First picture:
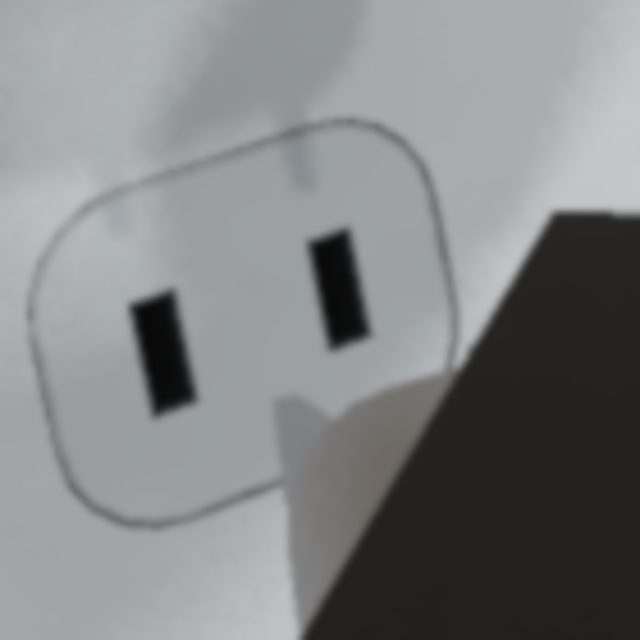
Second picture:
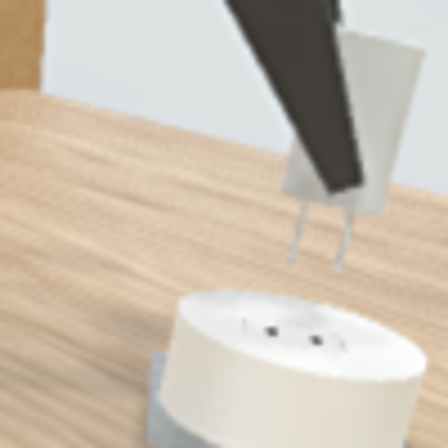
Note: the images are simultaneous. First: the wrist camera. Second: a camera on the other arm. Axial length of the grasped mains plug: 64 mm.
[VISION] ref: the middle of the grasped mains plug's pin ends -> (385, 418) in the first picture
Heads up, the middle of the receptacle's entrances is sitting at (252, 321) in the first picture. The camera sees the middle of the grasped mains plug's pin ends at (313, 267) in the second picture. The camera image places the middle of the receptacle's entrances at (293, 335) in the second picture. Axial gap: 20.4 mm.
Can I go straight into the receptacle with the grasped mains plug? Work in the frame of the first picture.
No. Tilt the grasped mains plug's back end 2° toward the bottom of the picture, pivoting on its leading end. Roll it 6° counterclockwise, as seen from its back end. Shift the grasped mains plug 0.1 cm left and 0.1 cm toward the top of the picture. Then guide it straight in.
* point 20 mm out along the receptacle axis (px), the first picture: (372, 406)
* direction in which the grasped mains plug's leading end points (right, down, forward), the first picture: [-0.49, -0.02, 0.87]
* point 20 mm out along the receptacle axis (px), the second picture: (310, 267)
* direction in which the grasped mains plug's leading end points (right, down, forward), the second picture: [-0.22, 0.95, 0.24]
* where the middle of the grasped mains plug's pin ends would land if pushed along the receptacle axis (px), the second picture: (296, 337)
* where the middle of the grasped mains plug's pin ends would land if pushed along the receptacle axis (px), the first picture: (262, 330)
